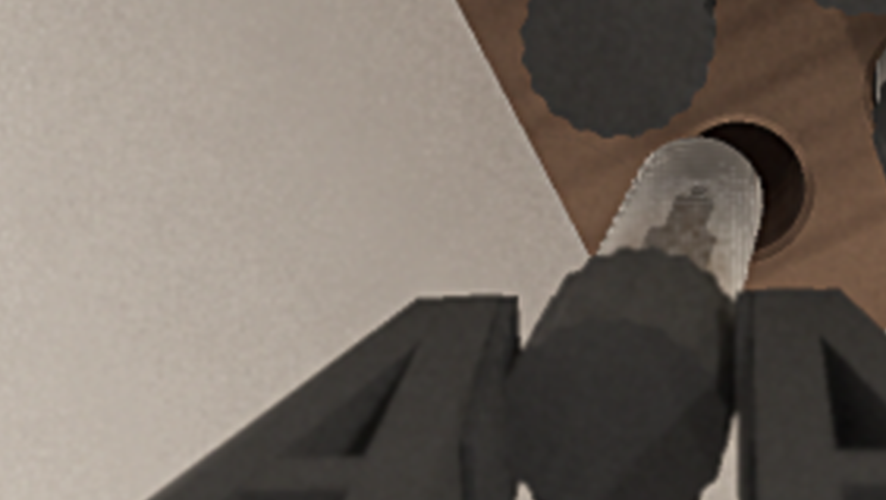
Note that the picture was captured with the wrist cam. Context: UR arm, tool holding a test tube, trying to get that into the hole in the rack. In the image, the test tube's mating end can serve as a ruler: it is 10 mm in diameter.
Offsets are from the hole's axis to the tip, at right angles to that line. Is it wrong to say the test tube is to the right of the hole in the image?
Yes
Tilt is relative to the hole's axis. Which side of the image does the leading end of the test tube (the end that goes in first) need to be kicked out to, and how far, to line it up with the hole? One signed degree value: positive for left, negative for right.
4°
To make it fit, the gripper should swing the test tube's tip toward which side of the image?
Left
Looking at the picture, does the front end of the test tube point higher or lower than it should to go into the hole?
higher
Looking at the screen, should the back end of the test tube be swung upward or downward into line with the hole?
upward
